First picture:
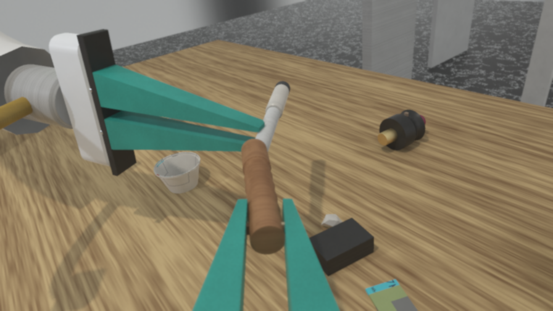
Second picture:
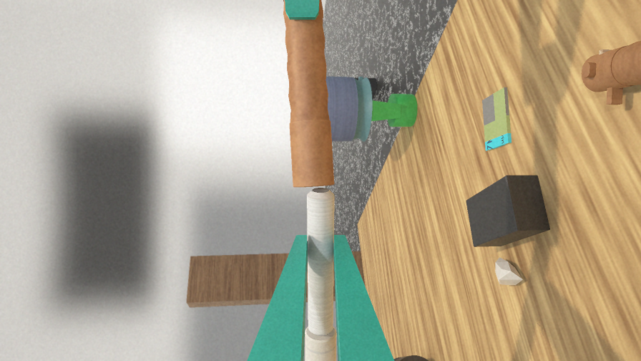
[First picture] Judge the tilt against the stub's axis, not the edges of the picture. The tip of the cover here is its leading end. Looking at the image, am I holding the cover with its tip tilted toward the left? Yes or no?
Yes

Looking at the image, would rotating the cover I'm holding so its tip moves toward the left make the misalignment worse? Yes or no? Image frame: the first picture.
Yes

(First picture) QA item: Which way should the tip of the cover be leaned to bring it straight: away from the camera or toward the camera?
The tip should be leaned 8.3° toward the camera.

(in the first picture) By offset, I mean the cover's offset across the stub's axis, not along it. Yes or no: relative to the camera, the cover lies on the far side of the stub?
No

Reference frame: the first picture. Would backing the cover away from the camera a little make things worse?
No

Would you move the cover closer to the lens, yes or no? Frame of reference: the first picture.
No

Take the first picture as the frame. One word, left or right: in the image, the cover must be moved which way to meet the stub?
right

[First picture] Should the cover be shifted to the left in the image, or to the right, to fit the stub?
It should be shifted to the right.
